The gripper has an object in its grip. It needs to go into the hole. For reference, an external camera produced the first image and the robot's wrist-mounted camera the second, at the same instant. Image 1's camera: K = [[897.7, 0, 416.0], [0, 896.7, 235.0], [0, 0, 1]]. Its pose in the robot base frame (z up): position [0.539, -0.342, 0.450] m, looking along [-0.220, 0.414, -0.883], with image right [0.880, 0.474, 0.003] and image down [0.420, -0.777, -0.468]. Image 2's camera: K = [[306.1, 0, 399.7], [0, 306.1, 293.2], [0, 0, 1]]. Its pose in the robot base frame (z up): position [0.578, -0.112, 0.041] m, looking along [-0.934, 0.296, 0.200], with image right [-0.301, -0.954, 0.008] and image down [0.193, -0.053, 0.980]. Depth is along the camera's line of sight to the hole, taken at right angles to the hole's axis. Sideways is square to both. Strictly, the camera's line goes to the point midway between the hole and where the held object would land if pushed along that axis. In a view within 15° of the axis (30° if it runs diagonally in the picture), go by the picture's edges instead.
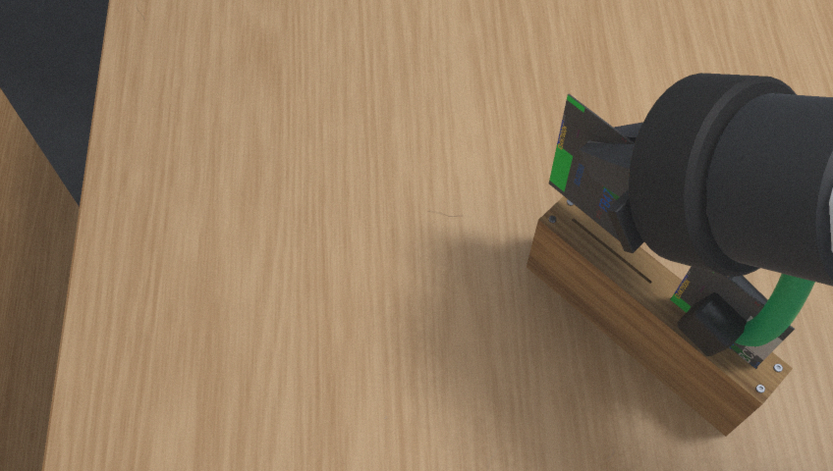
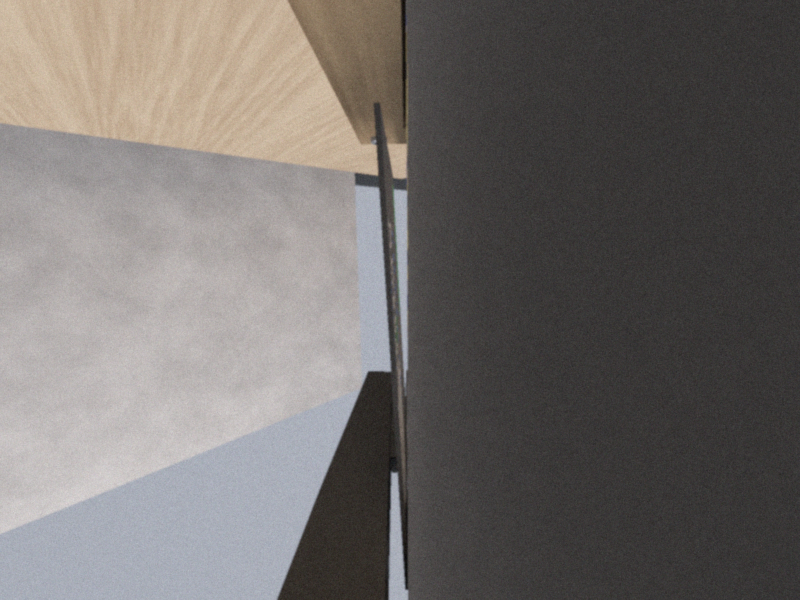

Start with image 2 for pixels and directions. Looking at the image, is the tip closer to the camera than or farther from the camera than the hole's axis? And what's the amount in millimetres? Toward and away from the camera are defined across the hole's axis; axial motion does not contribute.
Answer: 23 mm farther

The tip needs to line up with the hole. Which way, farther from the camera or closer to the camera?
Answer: Closer

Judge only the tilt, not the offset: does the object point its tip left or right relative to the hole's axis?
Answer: Left

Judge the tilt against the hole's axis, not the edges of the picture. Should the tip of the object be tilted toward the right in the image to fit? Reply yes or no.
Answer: yes

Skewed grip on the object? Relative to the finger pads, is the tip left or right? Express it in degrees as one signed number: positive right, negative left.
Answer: -3

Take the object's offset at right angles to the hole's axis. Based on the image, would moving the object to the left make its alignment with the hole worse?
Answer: Yes

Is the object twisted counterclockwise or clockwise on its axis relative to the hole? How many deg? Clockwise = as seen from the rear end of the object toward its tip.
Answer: 0°

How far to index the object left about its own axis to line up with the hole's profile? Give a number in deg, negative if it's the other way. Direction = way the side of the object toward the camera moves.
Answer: 0
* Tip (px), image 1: (586, 213)
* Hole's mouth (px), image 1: (611, 250)
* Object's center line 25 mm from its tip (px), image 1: (593, 191)
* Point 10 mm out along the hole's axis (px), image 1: (614, 241)
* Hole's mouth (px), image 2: (407, 67)
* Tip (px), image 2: (386, 151)
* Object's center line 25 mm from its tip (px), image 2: (393, 262)
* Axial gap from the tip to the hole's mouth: 6 mm
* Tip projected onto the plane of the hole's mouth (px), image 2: (386, 121)
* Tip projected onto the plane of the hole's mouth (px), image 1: (584, 219)

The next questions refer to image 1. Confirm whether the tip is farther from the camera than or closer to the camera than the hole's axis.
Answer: Farther

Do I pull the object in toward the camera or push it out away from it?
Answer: Pull it in toward the camera, 12 mm.

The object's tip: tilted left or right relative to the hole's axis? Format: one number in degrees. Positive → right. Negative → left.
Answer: 1

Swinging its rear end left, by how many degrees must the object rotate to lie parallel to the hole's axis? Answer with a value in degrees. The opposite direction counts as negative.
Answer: -1
